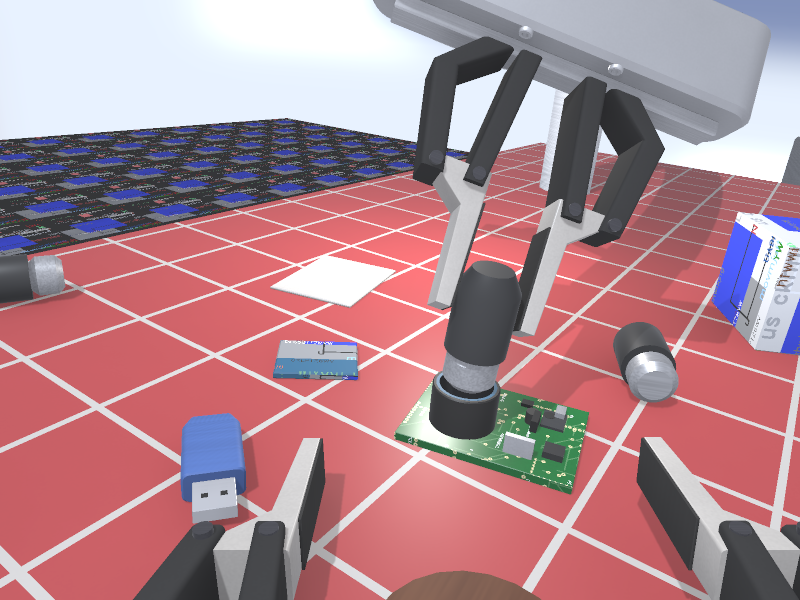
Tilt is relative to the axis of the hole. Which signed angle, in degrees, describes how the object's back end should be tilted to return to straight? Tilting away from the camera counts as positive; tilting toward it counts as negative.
+2°

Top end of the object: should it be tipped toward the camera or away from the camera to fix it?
away

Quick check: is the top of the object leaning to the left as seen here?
No.
